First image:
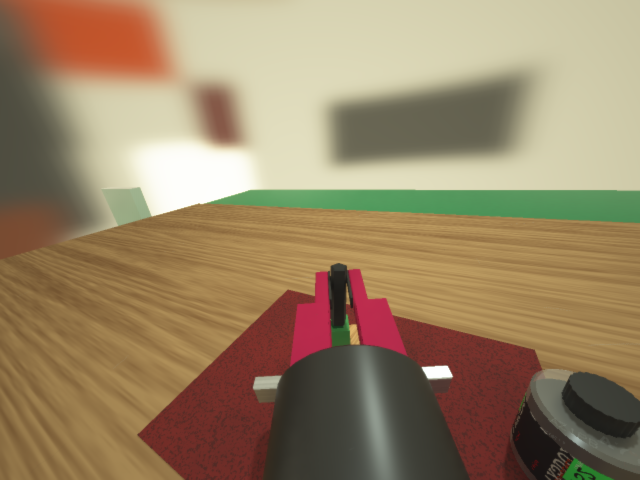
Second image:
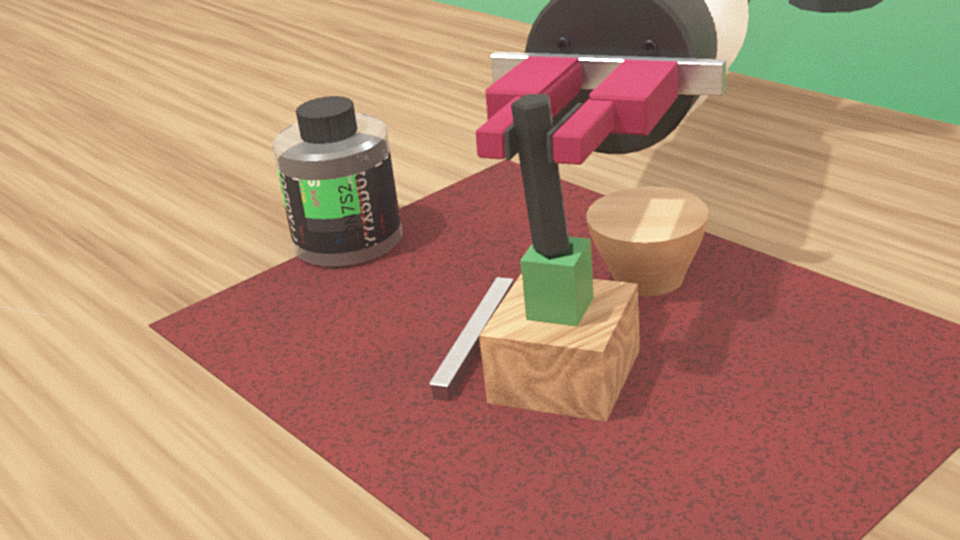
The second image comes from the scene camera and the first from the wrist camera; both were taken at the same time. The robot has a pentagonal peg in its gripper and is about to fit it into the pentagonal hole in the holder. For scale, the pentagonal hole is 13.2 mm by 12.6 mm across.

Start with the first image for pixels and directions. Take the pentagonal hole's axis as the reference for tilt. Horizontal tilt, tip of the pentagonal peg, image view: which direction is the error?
Left

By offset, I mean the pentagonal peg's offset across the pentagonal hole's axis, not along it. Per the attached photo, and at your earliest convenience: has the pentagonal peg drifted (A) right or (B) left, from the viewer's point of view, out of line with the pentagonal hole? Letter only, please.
A

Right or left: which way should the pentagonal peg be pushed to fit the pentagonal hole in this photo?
It should be pushed to the left.

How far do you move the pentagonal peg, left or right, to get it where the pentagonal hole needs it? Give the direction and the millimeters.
0.7 mm left
